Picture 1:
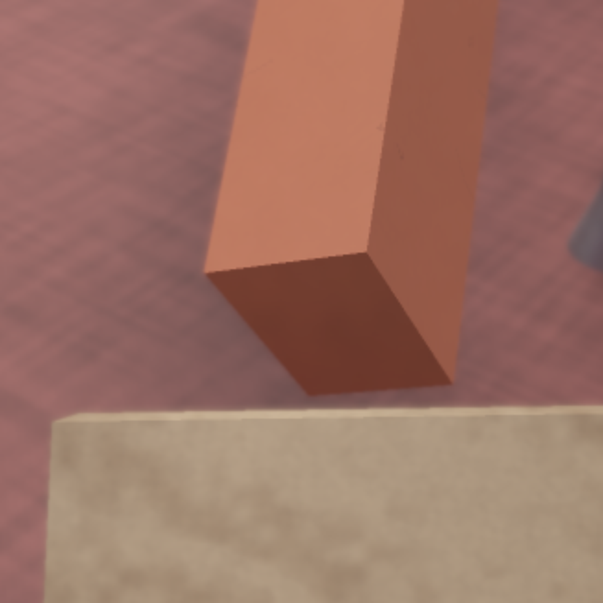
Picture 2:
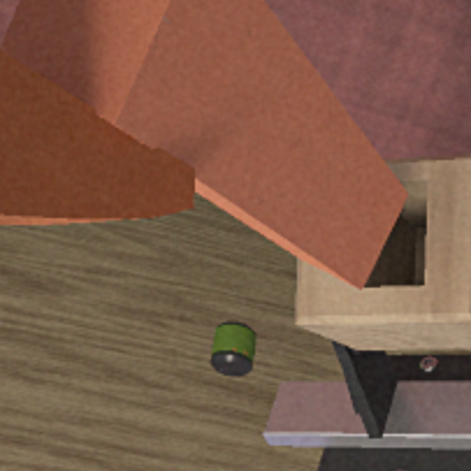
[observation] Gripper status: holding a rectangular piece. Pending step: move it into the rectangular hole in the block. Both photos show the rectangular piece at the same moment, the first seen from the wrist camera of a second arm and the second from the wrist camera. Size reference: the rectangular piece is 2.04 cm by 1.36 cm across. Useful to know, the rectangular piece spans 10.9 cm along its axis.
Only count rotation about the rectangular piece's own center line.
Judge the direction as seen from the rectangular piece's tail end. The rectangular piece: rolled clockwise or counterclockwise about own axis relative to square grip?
clockwise

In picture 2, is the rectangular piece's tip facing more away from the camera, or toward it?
away
